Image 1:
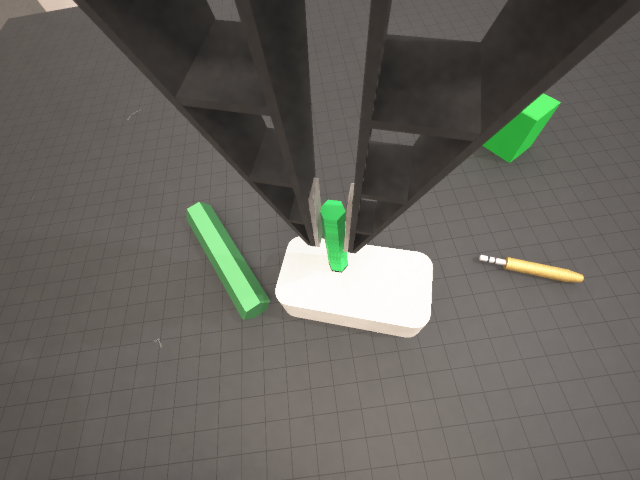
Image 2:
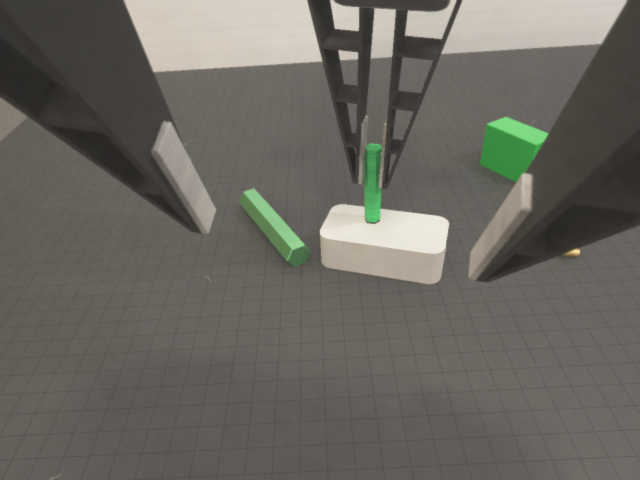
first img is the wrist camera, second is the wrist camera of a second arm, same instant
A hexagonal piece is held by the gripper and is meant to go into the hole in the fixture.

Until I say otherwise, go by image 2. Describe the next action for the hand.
It's lined up and straight, so guide it straight in.
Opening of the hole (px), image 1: [338, 263]
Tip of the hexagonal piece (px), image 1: [338, 263]
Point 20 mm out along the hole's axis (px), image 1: [336, 246]
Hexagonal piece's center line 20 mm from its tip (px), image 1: [336, 245]
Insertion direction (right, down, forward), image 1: [0.10, 0.47, 0.88]
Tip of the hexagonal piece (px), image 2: [372, 218]
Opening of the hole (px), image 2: [372, 219]
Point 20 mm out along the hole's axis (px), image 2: [372, 193]
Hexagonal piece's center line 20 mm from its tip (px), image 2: [372, 191]
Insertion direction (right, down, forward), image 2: [0.06, 0.80, 0.60]
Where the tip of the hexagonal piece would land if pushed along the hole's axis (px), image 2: [372, 219]
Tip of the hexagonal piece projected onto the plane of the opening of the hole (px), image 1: [338, 264]
